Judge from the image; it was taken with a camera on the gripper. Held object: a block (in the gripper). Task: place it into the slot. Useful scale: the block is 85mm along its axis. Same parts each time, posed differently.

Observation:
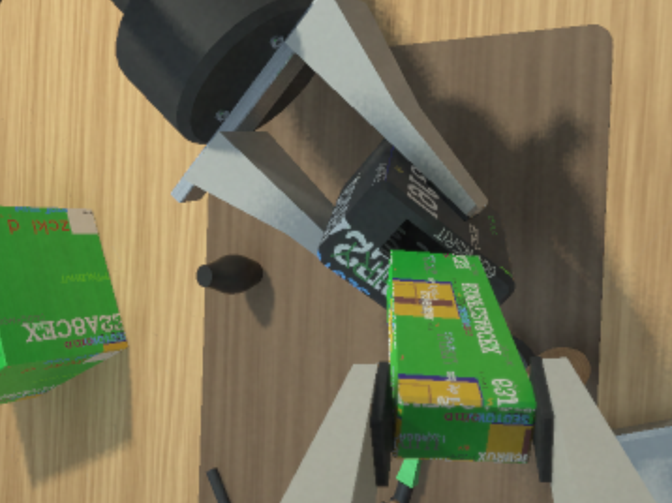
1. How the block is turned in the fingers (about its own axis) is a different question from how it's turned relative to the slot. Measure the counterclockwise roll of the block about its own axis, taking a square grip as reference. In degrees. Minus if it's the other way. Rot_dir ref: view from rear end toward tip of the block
-9

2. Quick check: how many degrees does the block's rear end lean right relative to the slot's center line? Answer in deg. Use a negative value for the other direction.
5

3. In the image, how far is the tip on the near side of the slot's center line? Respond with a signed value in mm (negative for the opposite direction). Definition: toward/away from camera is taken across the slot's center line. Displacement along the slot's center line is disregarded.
-0.2

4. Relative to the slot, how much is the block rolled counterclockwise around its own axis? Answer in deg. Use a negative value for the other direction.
34

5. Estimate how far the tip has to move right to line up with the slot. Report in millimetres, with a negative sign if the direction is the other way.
-2.2

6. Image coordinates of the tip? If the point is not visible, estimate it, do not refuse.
(432, 273)

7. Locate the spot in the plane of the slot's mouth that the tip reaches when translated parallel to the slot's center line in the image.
(432, 261)

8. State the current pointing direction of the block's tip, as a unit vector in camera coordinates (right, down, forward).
[-0.10, -0.30, 0.95]

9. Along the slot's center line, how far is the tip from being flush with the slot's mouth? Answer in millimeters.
8.1 mm

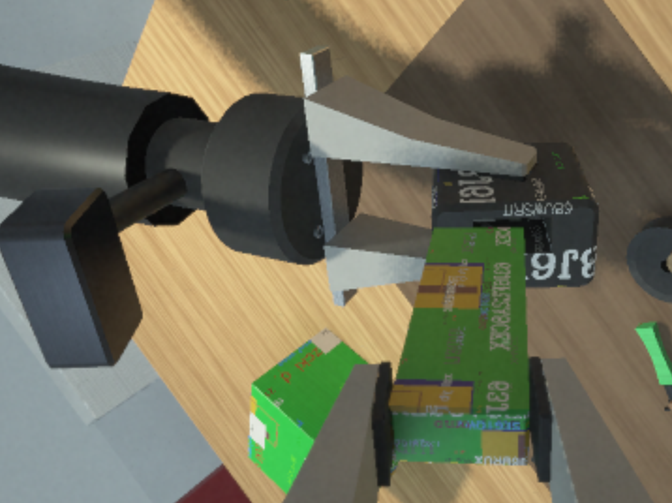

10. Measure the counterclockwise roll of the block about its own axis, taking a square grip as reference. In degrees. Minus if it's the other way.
0

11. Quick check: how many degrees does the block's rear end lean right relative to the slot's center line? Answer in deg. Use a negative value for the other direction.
-4

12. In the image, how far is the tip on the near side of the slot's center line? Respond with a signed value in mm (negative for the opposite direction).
14.9

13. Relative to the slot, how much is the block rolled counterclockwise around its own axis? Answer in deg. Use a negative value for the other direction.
0

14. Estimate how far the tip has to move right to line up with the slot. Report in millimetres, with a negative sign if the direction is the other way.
11.3

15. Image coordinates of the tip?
(479, 247)

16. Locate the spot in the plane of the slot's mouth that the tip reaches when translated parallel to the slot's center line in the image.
(475, 202)

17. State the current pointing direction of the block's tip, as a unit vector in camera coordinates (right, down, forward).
[0.08, -0.41, 0.91]

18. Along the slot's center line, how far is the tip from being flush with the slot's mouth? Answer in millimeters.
30.1 mm

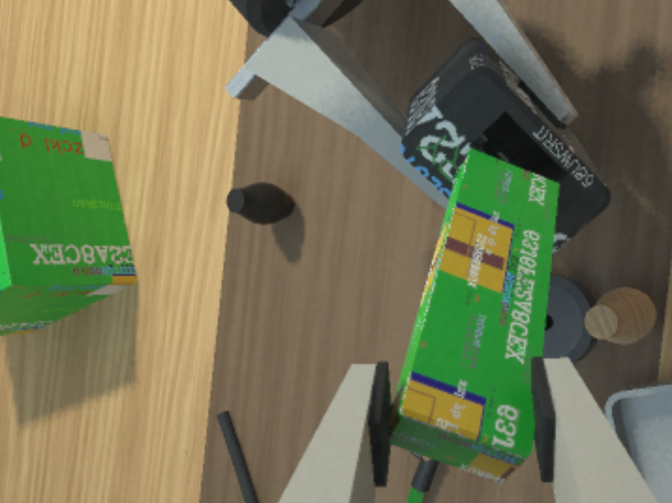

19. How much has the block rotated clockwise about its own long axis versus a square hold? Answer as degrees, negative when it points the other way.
21

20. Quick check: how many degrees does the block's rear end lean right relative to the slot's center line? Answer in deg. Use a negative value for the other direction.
-15

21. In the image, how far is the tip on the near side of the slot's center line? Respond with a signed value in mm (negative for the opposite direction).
-2.6

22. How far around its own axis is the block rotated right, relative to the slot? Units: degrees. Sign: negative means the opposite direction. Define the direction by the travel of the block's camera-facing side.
-24

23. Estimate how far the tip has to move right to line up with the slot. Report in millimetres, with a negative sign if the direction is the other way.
5.2

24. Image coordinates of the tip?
(506, 181)

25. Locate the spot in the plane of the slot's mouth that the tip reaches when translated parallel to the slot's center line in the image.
(504, 174)

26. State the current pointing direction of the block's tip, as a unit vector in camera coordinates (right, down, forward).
[0.18, -0.67, 0.72]

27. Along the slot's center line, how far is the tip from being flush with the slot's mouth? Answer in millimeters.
5.7 mm

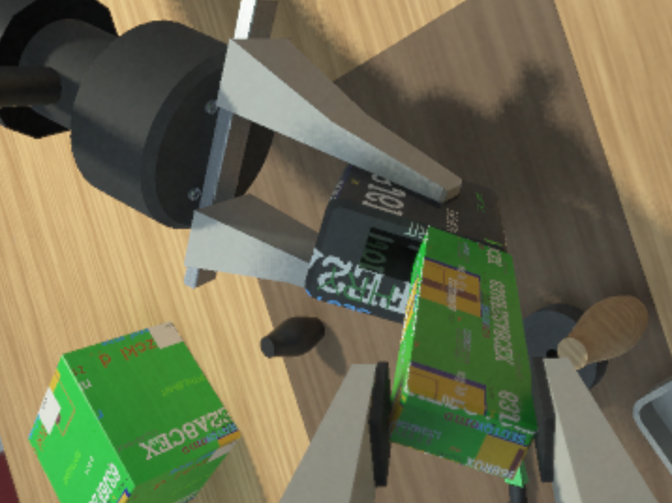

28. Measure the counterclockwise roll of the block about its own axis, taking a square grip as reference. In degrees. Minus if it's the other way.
-22

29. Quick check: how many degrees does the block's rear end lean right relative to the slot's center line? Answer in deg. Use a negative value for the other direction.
-1

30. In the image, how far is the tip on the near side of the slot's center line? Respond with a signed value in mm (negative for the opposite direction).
1.8

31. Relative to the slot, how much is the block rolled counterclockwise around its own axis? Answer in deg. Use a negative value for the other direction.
-2

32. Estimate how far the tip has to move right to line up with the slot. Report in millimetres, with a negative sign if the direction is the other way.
-16.5

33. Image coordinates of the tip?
(462, 258)

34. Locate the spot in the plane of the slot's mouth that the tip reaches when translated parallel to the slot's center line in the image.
(462, 258)

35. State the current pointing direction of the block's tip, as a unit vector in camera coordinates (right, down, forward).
[0.02, -0.36, 0.93]

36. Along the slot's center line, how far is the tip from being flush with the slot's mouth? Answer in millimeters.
0.6 mm

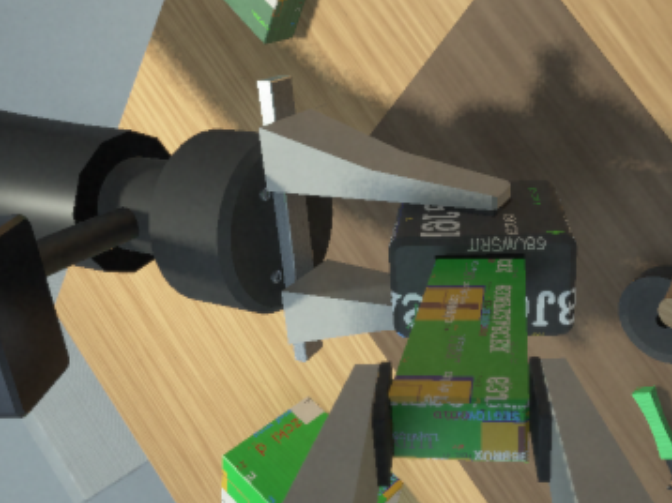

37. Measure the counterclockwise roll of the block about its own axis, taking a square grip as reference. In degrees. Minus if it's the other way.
0

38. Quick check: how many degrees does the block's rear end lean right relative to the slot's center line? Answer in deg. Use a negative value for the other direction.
-4

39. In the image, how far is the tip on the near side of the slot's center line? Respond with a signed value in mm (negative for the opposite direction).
-0.1

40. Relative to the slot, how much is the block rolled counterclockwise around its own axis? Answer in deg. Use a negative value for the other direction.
0

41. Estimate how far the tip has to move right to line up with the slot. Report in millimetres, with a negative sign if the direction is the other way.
-0.2

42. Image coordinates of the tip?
(480, 279)

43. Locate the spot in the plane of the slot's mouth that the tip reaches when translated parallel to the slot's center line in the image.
(480, 275)

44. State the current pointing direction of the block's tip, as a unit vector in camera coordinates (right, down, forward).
[0.09, -0.28, 0.96]

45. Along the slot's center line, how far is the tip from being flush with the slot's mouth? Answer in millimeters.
2.5 mm

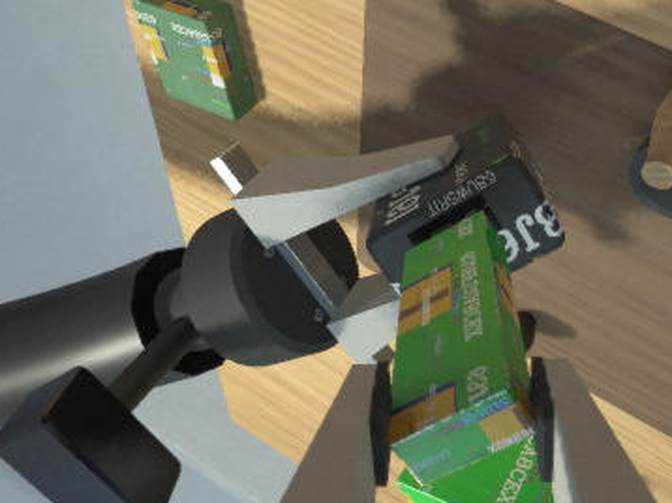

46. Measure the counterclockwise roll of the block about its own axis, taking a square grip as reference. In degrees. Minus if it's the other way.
29

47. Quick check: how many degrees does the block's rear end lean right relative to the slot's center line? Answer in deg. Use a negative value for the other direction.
0

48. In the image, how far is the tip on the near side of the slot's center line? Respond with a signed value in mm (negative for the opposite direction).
0.1

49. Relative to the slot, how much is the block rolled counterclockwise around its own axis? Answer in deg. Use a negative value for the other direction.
0

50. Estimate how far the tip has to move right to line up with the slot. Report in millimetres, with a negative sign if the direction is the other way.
0.1

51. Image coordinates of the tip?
(455, 247)

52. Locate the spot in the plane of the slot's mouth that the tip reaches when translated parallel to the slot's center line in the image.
(454, 231)

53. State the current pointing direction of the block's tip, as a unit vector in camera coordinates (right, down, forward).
[-0.01, -0.41, 0.91]

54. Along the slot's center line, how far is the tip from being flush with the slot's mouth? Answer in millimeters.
11.8 mm

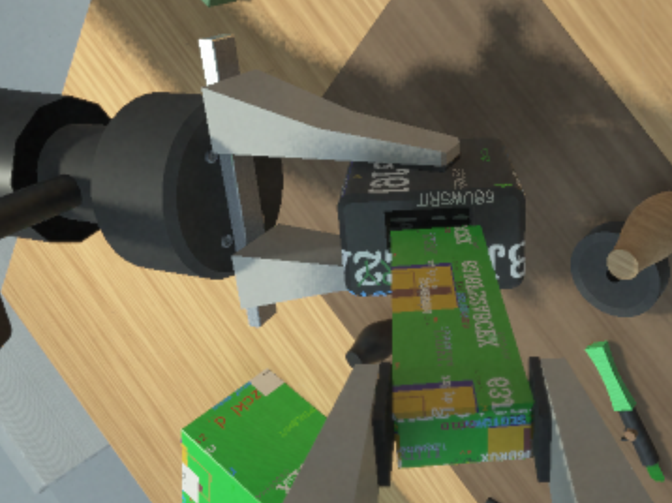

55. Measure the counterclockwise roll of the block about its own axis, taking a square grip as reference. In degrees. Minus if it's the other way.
0

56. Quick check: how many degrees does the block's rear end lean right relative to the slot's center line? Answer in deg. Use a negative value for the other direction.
2

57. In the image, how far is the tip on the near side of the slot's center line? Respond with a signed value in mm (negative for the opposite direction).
-2.4

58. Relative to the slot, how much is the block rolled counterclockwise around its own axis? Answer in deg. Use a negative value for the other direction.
0

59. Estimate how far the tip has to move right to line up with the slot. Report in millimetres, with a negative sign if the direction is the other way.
-1.7

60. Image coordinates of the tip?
(436, 247)

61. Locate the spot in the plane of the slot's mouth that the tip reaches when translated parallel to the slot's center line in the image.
(435, 237)

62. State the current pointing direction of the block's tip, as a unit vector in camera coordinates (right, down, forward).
[-0.08, -0.41, 0.91]

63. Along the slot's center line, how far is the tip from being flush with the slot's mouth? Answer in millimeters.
7.6 mm
